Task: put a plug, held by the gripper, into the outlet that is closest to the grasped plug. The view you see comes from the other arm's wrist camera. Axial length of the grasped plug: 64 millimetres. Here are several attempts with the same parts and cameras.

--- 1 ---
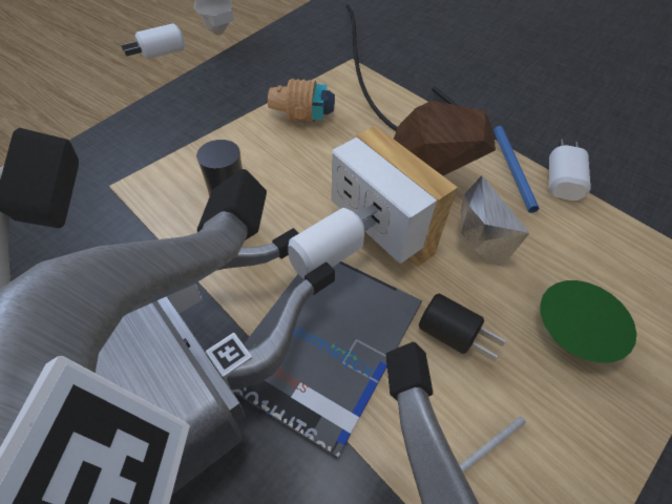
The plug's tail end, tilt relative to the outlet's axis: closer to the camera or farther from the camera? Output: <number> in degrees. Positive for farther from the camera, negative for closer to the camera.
0

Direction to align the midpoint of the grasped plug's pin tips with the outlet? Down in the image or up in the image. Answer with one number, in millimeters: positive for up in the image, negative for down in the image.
0.0

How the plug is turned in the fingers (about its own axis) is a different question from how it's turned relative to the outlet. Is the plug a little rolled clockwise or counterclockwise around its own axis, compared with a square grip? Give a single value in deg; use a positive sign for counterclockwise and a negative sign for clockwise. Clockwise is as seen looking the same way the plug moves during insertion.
0

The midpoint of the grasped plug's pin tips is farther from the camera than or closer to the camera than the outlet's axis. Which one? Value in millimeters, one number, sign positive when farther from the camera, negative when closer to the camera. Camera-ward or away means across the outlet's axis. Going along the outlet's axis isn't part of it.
0.0

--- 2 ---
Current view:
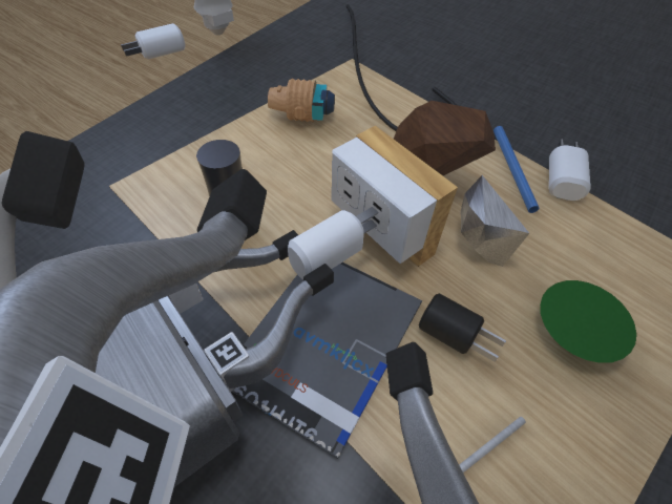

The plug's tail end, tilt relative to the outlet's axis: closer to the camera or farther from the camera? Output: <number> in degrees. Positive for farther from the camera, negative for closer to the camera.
+1

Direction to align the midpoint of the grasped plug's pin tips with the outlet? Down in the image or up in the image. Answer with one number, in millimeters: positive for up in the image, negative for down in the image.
+1.4

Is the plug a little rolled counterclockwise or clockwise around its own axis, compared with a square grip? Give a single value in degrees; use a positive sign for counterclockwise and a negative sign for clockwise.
0

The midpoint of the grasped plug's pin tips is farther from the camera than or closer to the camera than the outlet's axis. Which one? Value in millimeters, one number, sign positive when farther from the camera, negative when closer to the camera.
+2.5

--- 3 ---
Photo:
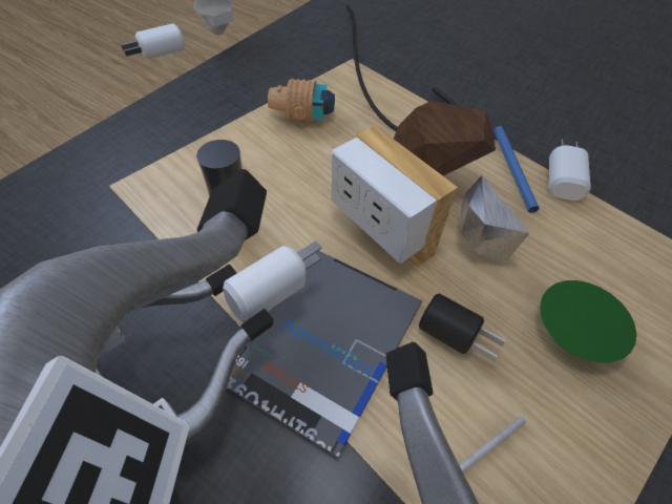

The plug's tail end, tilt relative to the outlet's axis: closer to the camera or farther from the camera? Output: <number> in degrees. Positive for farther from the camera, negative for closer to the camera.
-2

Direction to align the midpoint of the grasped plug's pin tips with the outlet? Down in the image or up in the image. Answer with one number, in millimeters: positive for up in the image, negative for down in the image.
+0.6

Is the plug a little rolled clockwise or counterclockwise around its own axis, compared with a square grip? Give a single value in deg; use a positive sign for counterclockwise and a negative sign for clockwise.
+10

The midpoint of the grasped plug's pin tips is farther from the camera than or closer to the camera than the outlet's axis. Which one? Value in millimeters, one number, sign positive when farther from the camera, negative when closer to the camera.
+5.6

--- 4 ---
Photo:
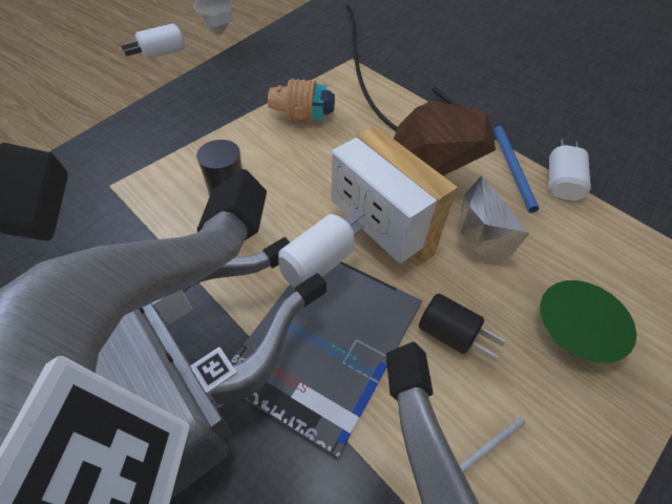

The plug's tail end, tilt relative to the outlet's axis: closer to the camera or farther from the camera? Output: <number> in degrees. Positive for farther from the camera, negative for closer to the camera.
-4

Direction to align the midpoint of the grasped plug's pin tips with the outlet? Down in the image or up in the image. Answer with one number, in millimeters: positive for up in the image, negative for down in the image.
-2.5

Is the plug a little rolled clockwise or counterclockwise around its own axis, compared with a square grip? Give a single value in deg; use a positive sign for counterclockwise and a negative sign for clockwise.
0

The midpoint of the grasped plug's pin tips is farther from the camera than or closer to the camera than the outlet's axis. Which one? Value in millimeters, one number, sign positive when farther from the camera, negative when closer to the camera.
+1.3
